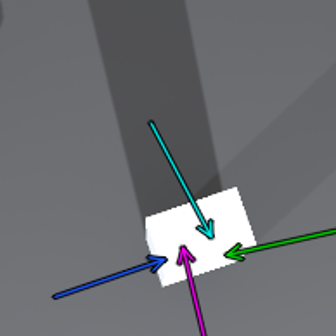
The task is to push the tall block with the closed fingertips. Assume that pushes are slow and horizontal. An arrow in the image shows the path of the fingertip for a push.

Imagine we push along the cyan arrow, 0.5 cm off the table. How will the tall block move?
It slides, and turns clockwise by about 25° (seen from above).

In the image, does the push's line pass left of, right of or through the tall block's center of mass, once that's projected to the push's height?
Right of it

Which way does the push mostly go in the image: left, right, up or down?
down

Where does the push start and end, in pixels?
From (150, 122) to (211, 236)
